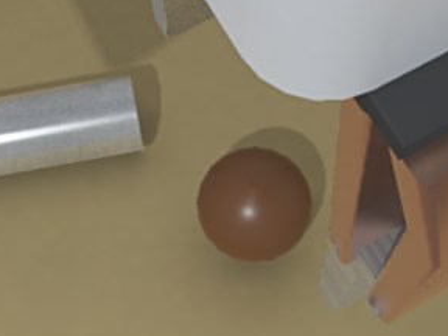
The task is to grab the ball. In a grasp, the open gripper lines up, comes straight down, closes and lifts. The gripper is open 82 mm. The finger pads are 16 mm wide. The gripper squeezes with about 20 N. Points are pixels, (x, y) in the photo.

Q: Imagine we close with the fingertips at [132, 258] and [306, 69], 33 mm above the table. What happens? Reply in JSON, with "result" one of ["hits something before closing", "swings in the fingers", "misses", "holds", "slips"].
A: {"result": "slips"}
